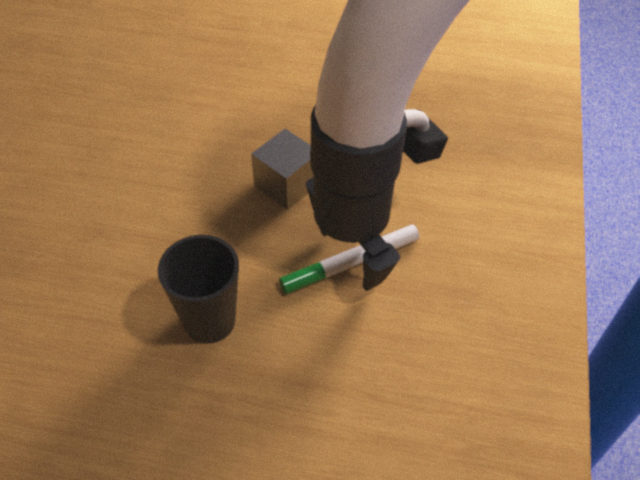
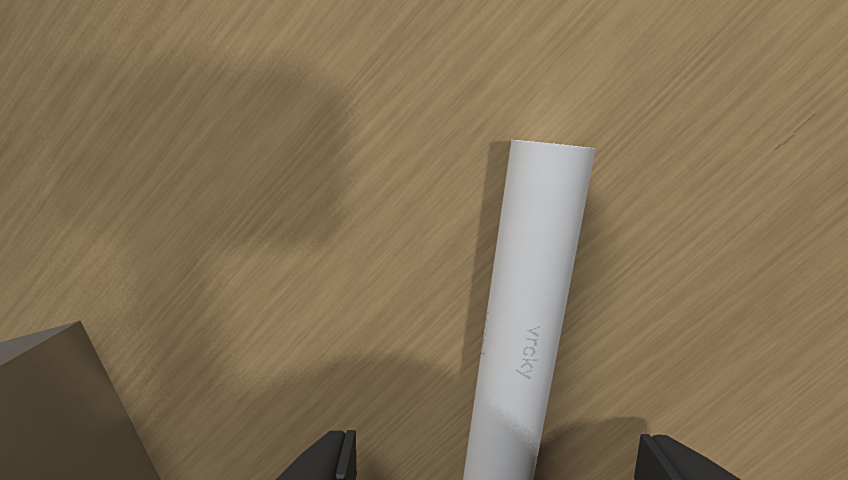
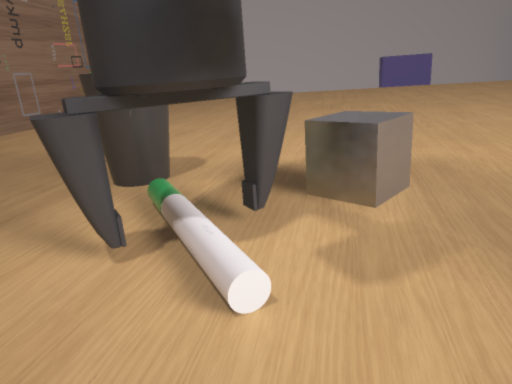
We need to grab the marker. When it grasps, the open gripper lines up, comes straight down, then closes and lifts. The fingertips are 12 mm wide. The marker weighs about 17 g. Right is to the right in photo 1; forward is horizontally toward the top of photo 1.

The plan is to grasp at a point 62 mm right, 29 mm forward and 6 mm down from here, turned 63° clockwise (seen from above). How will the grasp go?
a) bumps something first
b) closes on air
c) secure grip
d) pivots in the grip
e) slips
e
